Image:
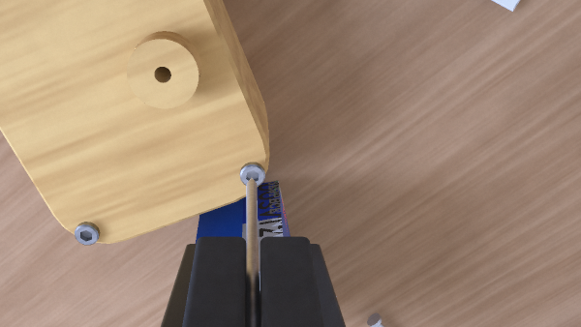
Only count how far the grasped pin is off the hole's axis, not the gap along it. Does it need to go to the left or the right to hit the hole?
left
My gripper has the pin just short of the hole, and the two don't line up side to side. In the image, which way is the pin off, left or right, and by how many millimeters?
Right, 20 mm
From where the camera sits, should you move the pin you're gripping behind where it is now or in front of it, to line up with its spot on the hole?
In front
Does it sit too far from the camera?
Yes.
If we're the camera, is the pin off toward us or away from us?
away from us
